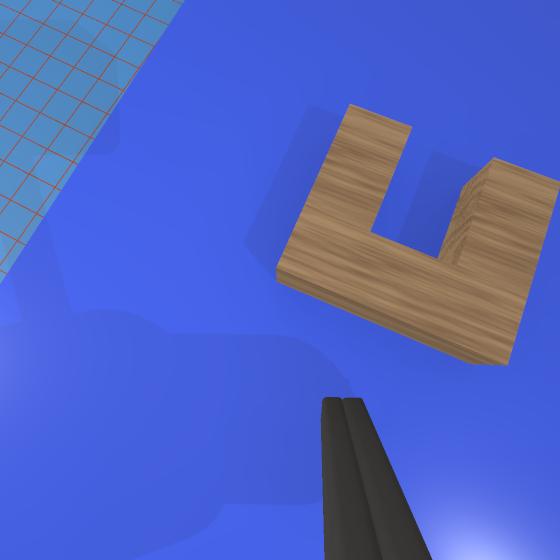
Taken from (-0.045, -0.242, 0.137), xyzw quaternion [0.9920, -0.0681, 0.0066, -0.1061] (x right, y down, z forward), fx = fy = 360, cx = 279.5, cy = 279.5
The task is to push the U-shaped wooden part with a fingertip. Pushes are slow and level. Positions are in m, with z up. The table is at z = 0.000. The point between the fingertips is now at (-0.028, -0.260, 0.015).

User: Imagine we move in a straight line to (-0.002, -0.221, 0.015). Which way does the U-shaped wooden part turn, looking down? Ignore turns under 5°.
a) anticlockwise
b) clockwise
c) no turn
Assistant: c

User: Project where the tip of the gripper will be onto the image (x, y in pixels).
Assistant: (395, 279)

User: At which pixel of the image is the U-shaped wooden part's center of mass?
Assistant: (407, 244)

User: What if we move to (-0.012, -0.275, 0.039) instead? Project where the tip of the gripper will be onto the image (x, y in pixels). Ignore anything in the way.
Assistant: (430, 474)

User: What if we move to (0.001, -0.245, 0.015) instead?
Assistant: (418, 347)

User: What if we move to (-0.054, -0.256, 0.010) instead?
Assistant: (260, 406)
